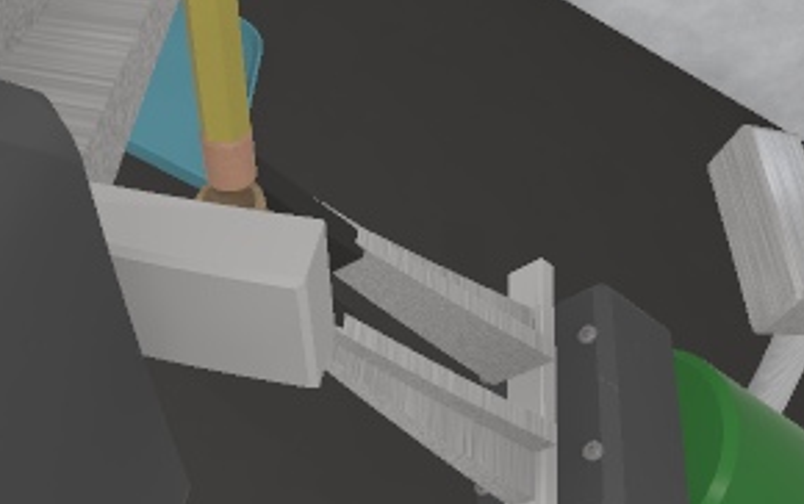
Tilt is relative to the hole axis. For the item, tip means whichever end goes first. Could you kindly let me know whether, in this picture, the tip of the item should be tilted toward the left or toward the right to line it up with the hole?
The tip should be tilted toward the right.

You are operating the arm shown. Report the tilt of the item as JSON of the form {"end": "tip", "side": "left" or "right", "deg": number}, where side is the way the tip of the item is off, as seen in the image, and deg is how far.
{"end": "tip", "side": "left", "deg": 4}

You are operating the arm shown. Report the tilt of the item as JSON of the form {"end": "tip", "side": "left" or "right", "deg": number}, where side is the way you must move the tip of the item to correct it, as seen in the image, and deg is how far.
{"end": "tip", "side": "right", "deg": 4}

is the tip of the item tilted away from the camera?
no

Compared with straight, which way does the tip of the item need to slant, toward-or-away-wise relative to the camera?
Away from the camera

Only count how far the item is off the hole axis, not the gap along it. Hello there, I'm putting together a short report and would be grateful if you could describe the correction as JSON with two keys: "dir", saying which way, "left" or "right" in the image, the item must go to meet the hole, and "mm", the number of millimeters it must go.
{"dir": "left", "mm": 2}

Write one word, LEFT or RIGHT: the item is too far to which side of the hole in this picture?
RIGHT

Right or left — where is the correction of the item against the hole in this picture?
Left

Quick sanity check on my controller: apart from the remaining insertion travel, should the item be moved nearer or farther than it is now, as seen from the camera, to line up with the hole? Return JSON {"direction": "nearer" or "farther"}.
{"direction": "nearer"}
